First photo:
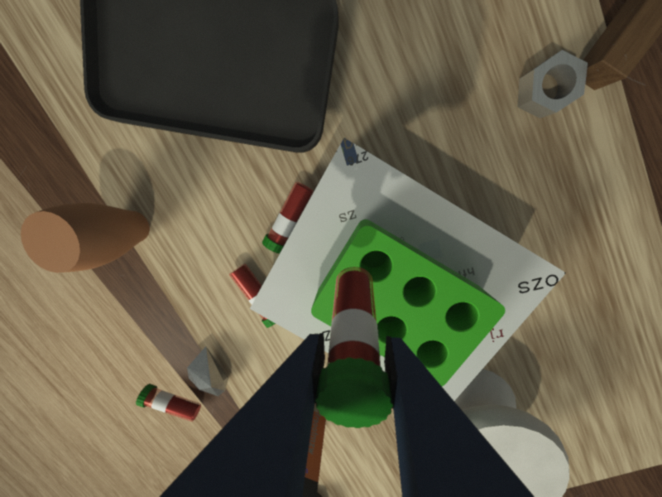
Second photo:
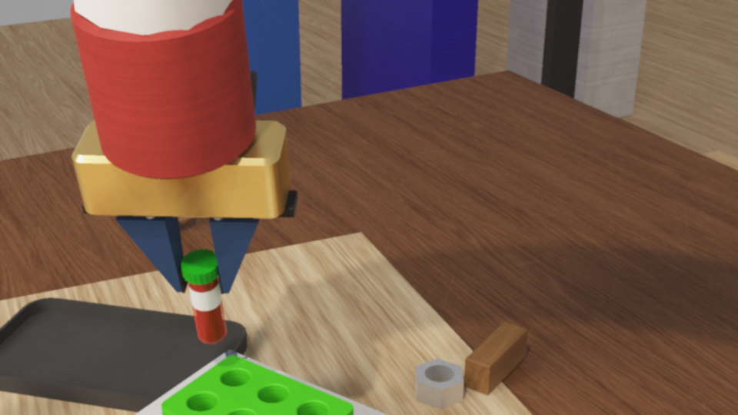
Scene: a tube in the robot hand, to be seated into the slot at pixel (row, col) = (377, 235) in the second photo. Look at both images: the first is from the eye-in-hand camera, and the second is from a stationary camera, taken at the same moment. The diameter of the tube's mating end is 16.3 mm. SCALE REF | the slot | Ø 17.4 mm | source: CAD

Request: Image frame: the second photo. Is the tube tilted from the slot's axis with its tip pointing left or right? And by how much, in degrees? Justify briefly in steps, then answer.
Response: Tip at (212, 334)
50 mm back along its center line: (201, 271)
If it were straight, that would be at (206, 256)
The difference has a component of 5.6 px left
At about 1.87 px/mm, that's 5.6 / 1.87 = 3.0 mm
Its rear end leans asin(3.0 / 50) = 3° that way, so its tip points right
Answer: Right, 3°
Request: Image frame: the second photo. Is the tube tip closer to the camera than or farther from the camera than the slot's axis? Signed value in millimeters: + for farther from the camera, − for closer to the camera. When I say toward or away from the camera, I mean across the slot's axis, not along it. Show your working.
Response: The second photo: tip at (212, 334), slot at (235, 377)
The first photo: tip at (354, 281), slot at (376, 266)
Let g be the gap along the axis, d the offset away from the second photo's camera, and s the offset to the right in the second photo
s ≈ -11.2 mm
In the second photo it looks 24.9 mm out along the axis: 0.82 g + 0.57 d + 0.01 s = 24.9
In the first photo it looks 4.0 mm out along the axis: 0.3 g - 0.95 d + 0.04 s = 4.0
Solving: g = 27.7 mm, d = 4.1 mm
Answer: 4.1
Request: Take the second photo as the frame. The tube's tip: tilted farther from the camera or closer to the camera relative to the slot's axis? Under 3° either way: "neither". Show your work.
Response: If it were straight, the tube would be seen about 58° from end-on
It's seen about 43° from end-on
Its rear end leans 58 - 43 = 15° closer to the camera, so its tip points farther from the camera
Answer: Farther
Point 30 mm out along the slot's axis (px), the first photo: (381, 286)
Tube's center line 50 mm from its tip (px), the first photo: (353, 382)
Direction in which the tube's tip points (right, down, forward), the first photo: [0.08, -0.48, 0.87]
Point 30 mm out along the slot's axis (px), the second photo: (232, 333)
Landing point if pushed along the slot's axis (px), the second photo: (215, 375)
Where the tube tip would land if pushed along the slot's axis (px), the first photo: (354, 263)
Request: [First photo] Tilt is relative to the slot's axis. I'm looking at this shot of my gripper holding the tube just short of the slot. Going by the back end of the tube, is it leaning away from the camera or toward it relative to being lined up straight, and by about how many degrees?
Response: Away from the camera, 15°
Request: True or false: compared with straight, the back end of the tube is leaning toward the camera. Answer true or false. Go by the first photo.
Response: false
